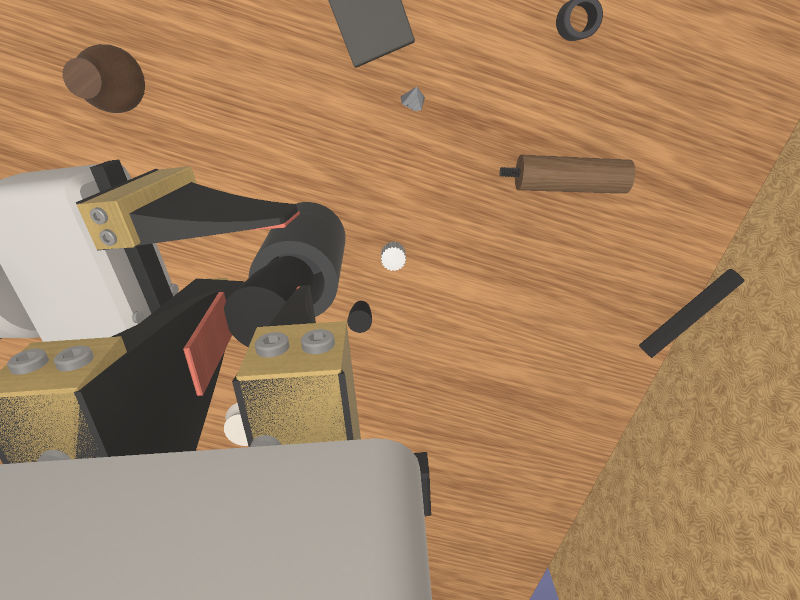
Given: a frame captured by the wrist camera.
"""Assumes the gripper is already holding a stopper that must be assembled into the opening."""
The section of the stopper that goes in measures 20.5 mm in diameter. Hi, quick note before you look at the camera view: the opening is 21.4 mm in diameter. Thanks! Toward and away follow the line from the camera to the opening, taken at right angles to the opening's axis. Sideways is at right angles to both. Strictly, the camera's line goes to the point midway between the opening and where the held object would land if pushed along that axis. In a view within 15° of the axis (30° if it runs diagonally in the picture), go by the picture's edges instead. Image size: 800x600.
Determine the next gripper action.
Swing the stopper's rear end 8.5° to the right and 4.0° toward the viewer, pivoting on its leading end. Move the stopper 1 mm to the right and 2 mm away from the viewer. Then push it straight in.
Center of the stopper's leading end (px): (291, 277)
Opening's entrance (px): (293, 282)
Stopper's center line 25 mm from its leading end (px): (265, 312)
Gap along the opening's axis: 1 mm
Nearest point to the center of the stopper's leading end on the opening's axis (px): (292, 284)
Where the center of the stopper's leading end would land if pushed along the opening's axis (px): (292, 275)
